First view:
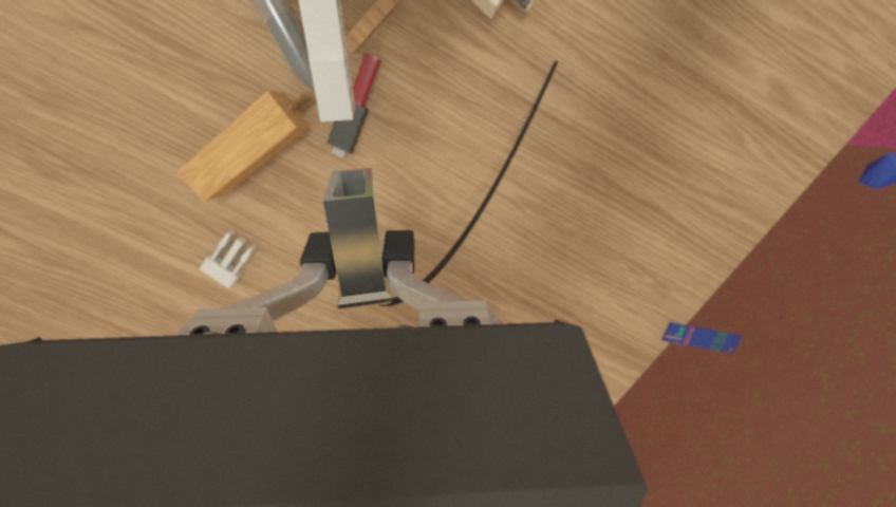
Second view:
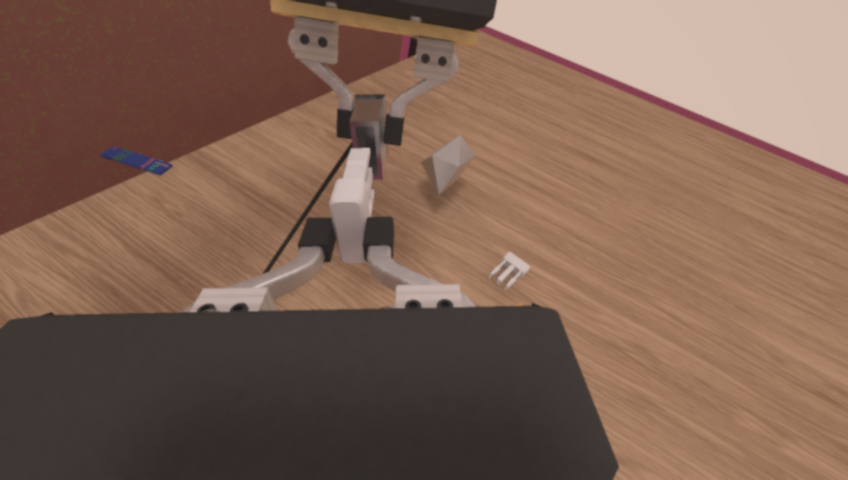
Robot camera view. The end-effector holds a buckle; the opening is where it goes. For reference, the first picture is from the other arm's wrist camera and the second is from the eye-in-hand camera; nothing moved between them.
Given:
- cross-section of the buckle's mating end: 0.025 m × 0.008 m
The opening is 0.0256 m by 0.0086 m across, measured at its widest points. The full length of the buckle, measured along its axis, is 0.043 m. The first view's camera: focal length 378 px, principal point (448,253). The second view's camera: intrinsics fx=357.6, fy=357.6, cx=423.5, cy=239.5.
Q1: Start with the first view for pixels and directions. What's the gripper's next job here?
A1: It's lined up and straight, so slide it straight in.

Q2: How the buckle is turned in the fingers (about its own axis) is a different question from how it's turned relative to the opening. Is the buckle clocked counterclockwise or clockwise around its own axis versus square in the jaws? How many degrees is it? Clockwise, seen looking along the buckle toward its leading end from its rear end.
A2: 0°
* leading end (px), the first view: (339,114)
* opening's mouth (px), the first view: (350,182)
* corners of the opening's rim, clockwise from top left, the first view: (338,172), (365,170), (364,194), (332,197)
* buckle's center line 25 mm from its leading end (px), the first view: (322,6)
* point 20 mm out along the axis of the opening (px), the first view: (339,111)
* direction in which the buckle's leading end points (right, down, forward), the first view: [0.03, 0.89, 0.46]
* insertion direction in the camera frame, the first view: [0.03, 0.89, 0.46]
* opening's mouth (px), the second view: (367,152)
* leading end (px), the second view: (363,172)
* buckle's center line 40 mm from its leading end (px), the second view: (351,228)
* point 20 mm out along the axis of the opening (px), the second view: (362,173)
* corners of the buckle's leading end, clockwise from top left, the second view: (350,148), (369,148), (374,193), (356,194)
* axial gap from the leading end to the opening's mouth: 19.1 mm
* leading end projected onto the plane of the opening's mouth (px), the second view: (367,152)
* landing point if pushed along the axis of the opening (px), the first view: (350,182)

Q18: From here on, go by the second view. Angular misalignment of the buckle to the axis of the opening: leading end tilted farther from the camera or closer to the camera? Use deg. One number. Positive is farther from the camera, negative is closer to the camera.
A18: 0
